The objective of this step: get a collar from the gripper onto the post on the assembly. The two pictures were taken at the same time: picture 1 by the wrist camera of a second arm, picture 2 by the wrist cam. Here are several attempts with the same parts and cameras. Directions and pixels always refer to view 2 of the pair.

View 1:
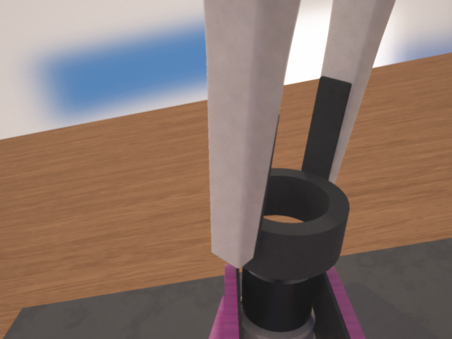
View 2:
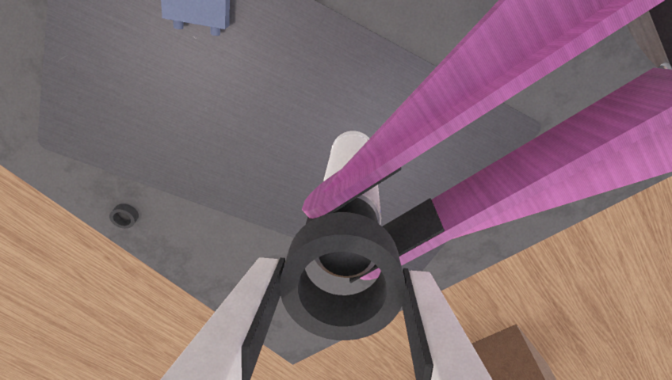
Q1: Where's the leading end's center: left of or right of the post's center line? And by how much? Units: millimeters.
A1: 0 mm
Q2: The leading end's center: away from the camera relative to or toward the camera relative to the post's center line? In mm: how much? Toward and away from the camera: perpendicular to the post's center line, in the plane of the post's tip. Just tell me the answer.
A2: 1 mm away
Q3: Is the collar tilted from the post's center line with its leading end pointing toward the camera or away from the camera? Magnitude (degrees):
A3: 2° away
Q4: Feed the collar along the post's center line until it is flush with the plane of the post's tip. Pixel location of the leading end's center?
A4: [343, 255]
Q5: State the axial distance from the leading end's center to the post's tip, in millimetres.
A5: 4

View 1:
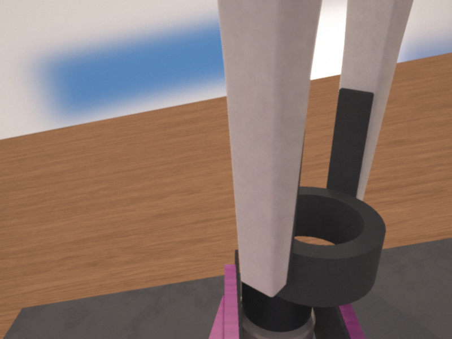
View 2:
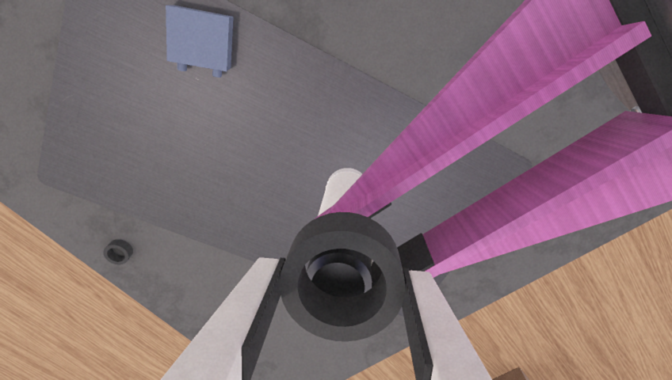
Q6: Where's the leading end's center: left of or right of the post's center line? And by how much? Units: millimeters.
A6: 1 mm right
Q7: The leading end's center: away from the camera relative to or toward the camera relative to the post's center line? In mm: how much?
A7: 9 mm toward
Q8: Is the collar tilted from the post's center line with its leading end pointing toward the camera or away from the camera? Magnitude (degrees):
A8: 0°
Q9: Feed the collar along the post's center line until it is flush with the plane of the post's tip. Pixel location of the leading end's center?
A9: [344, 259]
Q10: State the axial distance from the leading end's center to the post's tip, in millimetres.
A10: 2

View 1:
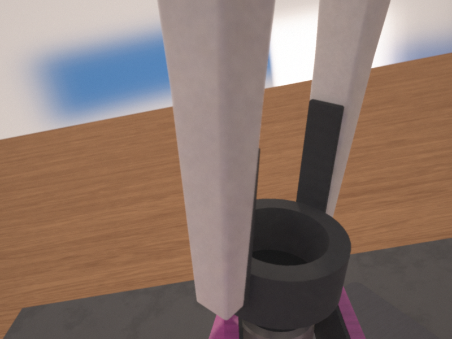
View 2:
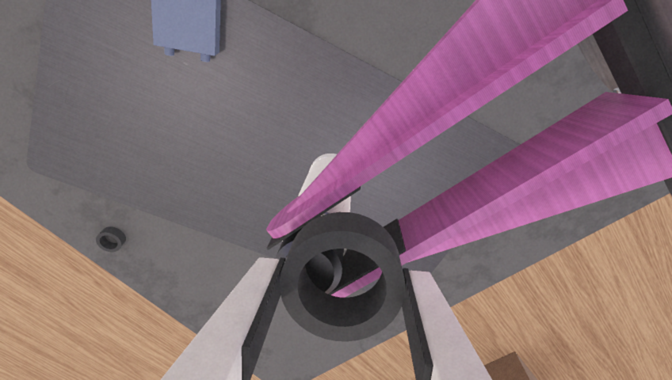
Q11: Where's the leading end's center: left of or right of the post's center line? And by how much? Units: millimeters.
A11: 9 mm right
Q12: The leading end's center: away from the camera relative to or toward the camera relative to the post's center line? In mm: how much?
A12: 5 mm toward
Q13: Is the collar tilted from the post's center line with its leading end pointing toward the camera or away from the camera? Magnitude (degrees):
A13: 2° away
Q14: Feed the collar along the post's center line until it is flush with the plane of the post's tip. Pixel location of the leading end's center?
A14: [343, 262]
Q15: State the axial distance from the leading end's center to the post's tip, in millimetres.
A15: 1
